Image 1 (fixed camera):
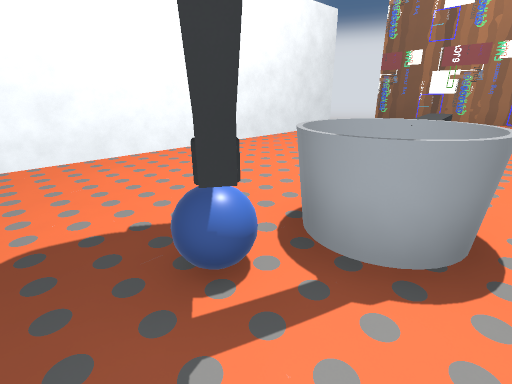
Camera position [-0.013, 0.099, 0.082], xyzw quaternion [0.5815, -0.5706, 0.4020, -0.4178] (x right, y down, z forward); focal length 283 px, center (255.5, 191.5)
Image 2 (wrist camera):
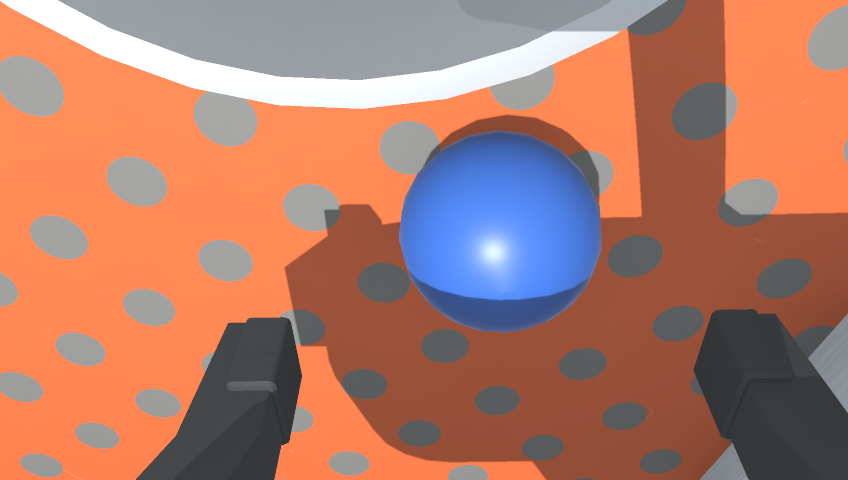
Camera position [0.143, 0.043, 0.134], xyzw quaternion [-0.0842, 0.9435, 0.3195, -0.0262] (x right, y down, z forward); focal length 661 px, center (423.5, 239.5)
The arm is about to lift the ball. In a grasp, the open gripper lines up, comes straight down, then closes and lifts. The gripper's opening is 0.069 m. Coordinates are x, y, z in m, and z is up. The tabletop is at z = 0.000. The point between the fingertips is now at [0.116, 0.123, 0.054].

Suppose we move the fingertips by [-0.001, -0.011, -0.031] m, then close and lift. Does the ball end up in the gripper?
Yes.
